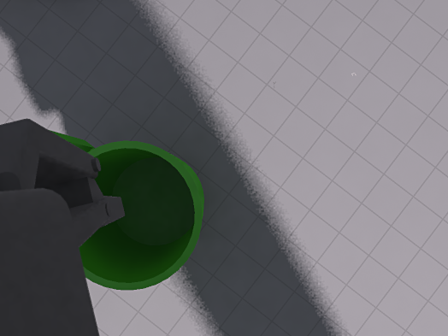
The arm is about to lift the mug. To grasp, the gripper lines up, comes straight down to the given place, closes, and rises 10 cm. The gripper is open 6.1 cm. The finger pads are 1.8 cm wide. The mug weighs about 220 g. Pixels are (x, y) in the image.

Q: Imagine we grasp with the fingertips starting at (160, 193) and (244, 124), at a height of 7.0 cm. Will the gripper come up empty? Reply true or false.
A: false
